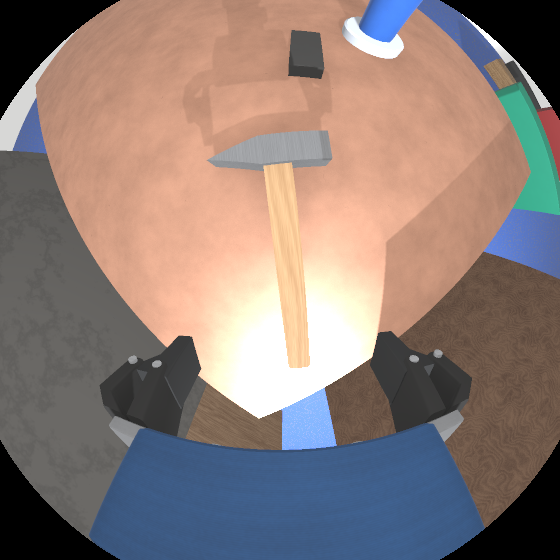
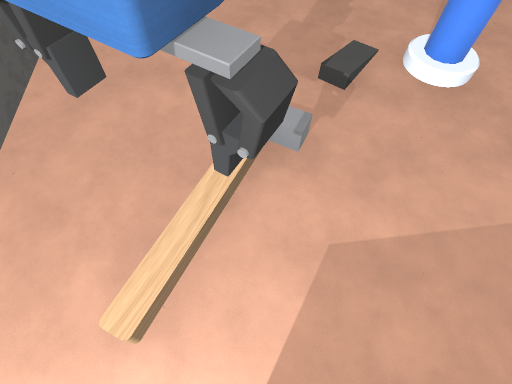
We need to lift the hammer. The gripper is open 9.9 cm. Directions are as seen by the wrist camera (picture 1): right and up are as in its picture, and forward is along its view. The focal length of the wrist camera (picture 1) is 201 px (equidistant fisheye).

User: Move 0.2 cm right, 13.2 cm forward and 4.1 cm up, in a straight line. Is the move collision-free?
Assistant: No

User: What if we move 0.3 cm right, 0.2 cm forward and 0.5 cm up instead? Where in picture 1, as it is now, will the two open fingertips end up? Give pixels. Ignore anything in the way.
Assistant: (201, 344) and (377, 340)

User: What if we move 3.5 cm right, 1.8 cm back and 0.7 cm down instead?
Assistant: (255, 384) and (436, 362)

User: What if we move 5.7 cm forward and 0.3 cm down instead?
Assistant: (223, 332) and (343, 330)

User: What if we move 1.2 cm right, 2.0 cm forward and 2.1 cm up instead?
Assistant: (224, 313) and (378, 308)
